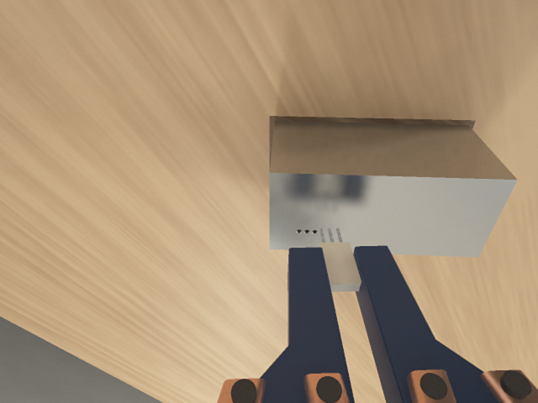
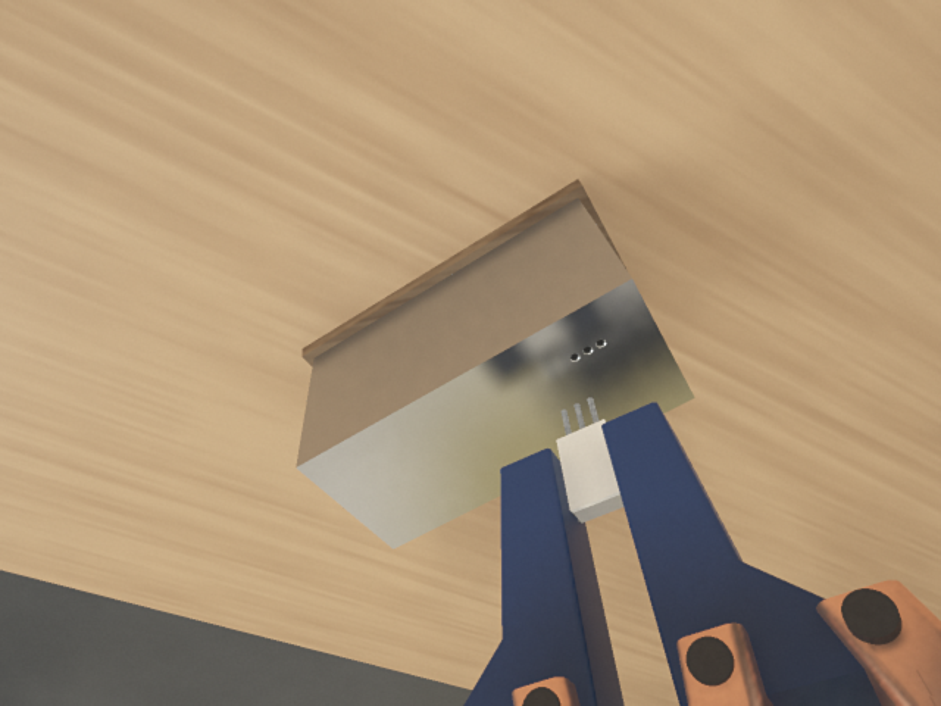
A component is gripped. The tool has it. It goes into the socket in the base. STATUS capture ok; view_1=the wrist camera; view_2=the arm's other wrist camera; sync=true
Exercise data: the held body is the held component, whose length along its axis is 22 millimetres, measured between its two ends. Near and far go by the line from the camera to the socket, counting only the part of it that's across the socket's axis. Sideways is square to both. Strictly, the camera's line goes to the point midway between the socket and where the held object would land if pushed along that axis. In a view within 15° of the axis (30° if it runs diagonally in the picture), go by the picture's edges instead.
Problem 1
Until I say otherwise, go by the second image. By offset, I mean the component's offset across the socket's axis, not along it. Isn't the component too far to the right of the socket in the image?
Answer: No
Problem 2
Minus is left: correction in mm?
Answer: 5 mm
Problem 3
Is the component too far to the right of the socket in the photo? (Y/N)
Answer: N
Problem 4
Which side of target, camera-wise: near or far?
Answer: Far.
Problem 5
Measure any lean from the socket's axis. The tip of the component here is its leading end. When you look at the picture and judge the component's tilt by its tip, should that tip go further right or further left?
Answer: The tip should go further left.
